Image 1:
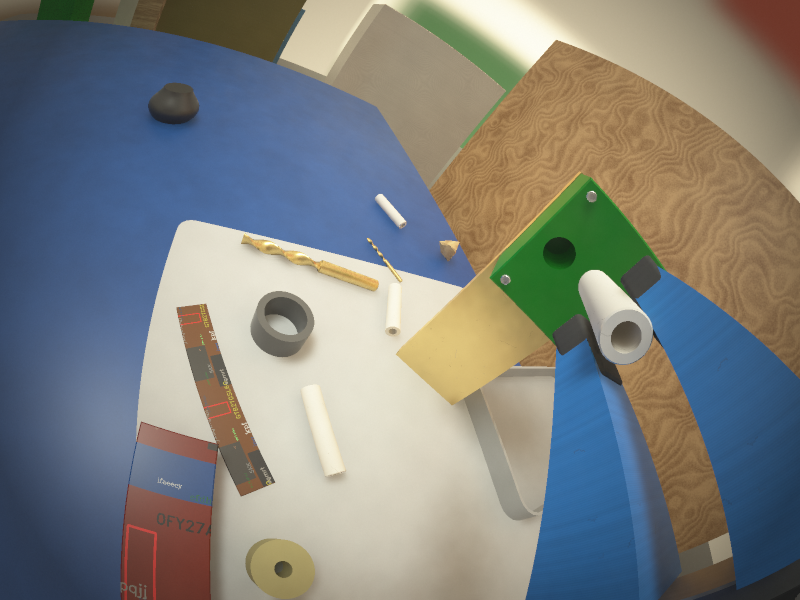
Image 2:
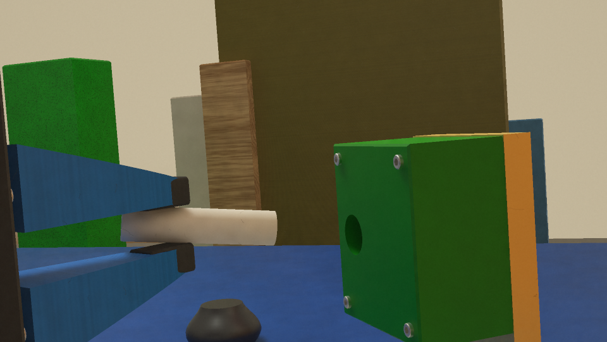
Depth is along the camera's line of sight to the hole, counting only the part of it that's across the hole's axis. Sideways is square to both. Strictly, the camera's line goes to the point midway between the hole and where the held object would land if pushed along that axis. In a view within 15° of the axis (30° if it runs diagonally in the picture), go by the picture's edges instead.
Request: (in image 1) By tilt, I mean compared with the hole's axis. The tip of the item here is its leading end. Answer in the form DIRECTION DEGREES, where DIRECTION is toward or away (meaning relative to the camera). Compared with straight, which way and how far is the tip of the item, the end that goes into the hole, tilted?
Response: away 11
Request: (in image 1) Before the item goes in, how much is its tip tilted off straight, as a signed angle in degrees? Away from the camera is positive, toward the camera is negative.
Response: +11°
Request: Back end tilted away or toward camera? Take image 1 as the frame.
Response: toward
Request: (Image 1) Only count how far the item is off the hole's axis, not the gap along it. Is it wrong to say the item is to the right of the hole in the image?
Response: No
